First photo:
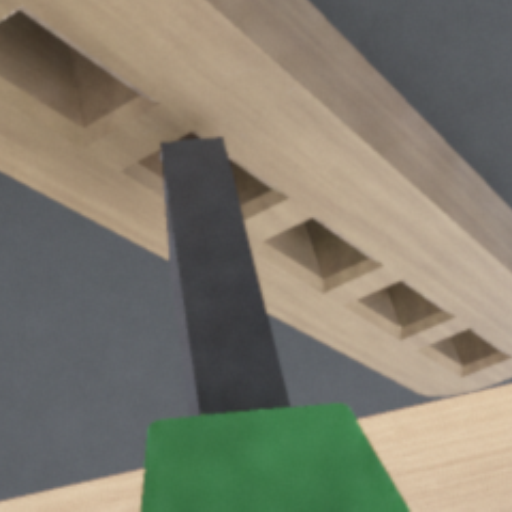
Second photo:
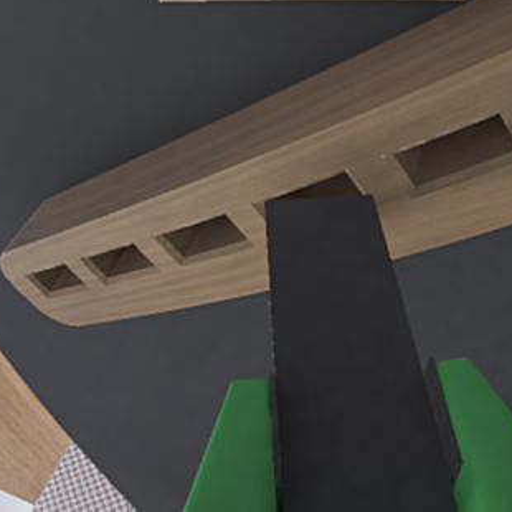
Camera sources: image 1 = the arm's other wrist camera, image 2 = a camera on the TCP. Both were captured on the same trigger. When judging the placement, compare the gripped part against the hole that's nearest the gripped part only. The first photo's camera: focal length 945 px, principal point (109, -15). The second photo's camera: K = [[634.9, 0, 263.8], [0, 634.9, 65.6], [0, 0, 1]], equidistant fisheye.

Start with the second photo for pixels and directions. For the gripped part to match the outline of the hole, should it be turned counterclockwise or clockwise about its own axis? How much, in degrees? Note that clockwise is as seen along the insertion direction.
counterclockwise, 34°
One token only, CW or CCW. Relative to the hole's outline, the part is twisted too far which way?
CW
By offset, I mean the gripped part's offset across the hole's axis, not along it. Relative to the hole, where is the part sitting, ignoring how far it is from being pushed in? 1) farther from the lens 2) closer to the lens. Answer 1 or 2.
2
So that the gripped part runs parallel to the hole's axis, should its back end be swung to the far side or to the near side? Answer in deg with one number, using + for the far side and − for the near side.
+11
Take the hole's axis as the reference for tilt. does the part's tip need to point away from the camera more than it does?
no
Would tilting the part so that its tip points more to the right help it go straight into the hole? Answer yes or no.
yes
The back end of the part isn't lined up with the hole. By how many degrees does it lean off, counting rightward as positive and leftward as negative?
+18°
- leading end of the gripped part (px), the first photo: (195, 206)
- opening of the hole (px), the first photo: (209, 185)
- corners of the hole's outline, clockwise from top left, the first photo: (135, 170), (191, 139), (276, 198), (224, 224)
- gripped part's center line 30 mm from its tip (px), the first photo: (232, 405)
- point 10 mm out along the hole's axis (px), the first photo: (227, 254)
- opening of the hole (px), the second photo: (311, 207)
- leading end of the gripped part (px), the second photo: (318, 213)
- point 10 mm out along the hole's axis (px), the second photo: (298, 242)
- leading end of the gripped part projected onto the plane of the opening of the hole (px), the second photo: (323, 199)
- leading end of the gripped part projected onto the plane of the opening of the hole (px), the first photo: (188, 178)
